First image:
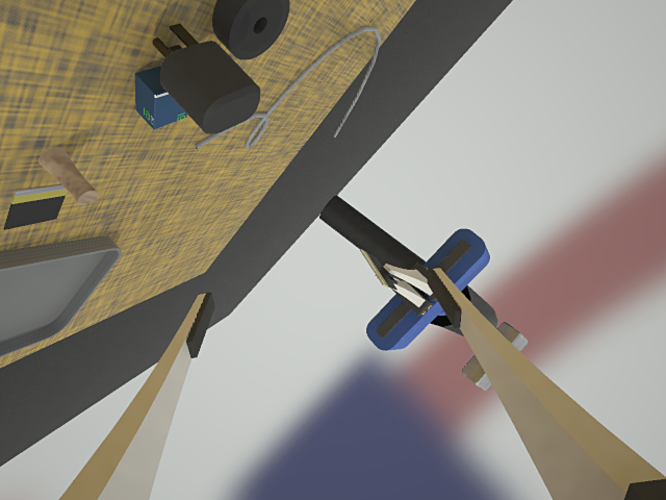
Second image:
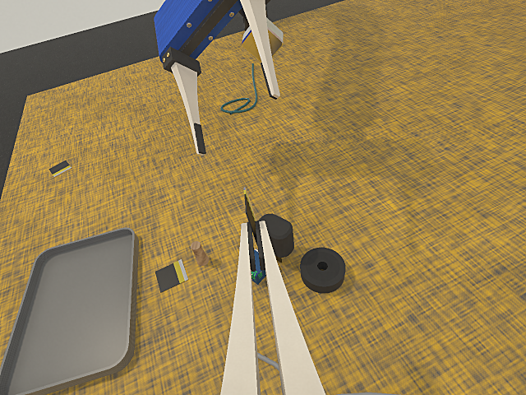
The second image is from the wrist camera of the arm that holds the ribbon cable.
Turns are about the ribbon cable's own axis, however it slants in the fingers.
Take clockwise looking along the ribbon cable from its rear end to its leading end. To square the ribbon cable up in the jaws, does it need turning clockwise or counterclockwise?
Clockwise

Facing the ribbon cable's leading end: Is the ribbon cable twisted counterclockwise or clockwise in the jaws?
Clockwise

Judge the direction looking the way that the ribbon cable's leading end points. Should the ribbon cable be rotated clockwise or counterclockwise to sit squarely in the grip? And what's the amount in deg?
11° clockwise
